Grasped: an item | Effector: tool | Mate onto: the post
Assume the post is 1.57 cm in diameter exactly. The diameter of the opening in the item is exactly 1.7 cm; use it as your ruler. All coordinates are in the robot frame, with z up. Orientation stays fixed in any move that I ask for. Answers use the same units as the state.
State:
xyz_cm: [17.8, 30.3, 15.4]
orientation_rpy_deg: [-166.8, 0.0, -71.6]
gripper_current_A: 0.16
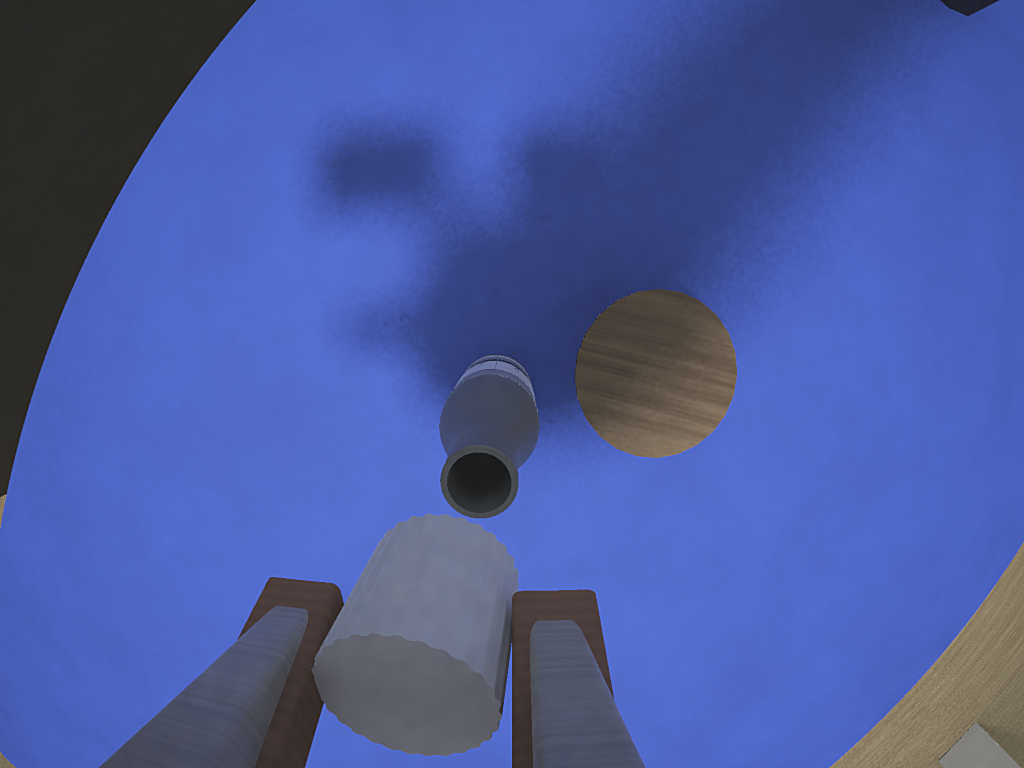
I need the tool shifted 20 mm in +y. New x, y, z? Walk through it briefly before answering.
Now at [17.8, 30.3, 15.4]
Move by [0.0, 2.0, 0.0]
x: 17.8 + 0.0 = 17.8
y: 30.3 + 2.0 = 32.3
z: 15.4 + 0.0 = 15.4
Answer: [17.8, 32.3, 15.4]
